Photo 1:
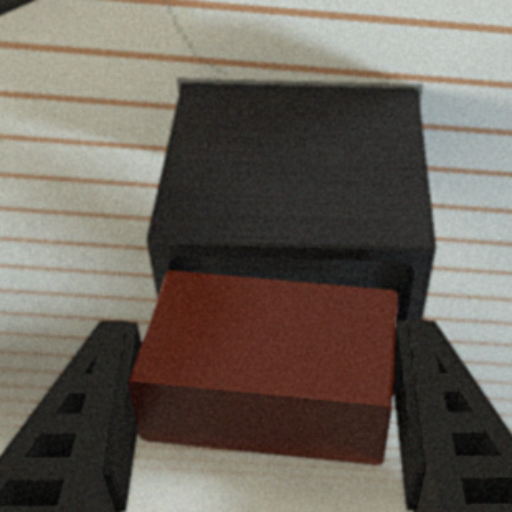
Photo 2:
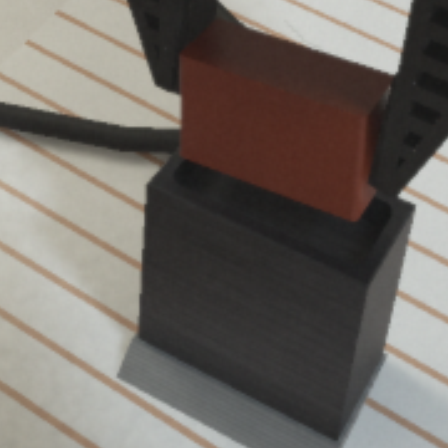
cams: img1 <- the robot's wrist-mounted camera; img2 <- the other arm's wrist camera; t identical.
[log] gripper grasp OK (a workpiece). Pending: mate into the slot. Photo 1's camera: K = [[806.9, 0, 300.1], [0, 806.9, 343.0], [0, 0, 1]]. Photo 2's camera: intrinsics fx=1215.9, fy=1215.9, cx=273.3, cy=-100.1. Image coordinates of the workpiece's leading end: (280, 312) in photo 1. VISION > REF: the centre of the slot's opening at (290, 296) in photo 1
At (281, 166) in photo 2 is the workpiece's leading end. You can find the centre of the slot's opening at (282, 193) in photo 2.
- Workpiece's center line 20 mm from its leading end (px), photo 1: (261, 415)
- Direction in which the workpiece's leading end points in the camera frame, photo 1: [0.12, -0.72, 0.68]
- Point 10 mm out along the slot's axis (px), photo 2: (287, 152)
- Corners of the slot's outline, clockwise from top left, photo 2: (213, 125), (397, 206), (360, 268), (167, 179)
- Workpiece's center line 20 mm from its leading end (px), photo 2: (286, 73)
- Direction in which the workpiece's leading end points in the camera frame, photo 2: [-0.04, 0.89, 0.46]
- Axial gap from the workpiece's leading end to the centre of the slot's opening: 4.8 mm
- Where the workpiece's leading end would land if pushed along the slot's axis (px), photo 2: (278, 185)
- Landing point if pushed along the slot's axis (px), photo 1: (282, 290)
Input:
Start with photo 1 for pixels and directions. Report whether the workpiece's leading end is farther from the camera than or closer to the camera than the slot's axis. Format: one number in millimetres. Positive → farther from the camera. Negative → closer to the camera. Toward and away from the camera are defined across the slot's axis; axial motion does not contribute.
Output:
-1.2
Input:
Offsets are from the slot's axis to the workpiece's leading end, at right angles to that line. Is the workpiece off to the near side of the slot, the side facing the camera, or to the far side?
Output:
near
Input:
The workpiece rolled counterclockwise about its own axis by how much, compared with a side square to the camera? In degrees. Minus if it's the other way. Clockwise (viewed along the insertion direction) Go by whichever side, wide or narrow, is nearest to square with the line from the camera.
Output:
8
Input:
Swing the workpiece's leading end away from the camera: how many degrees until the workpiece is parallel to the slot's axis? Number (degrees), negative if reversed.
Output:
-3
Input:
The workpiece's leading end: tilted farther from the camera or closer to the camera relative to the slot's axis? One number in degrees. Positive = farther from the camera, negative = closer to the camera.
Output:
3
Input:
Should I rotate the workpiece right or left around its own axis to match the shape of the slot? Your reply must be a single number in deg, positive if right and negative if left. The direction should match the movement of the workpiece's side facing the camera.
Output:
0
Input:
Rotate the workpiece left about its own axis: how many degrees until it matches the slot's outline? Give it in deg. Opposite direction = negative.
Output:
0
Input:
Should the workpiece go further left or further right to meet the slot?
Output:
right
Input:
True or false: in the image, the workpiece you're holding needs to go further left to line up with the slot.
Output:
False
